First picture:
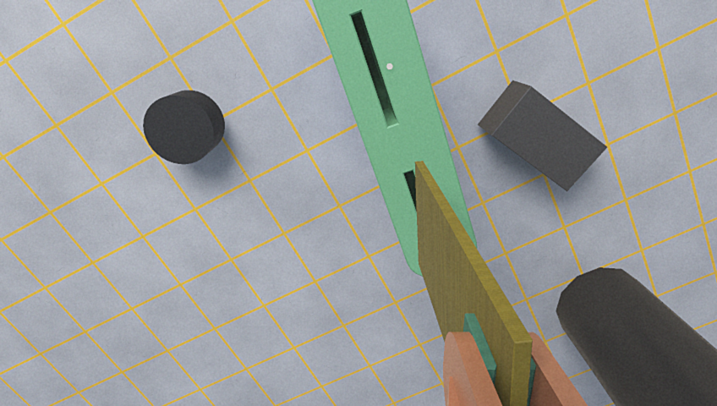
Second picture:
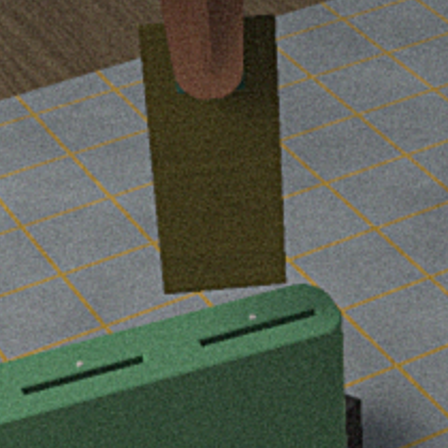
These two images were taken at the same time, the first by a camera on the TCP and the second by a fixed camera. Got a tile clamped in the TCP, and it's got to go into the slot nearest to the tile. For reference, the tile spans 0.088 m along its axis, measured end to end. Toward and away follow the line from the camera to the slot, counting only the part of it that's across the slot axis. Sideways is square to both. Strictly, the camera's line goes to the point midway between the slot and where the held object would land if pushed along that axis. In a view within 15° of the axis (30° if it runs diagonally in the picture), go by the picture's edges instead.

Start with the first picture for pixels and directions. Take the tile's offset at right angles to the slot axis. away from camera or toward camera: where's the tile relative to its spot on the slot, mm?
toward camera, 10 mm
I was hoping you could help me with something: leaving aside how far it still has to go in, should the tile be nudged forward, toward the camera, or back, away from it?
back
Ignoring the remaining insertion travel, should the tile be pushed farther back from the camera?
Yes.
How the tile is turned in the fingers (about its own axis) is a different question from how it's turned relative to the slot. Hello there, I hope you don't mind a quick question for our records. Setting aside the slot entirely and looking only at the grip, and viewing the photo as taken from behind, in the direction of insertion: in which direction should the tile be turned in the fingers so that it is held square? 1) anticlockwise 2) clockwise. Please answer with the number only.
2
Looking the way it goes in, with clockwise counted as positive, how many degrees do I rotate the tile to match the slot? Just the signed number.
-15
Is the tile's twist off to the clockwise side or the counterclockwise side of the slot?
clockwise
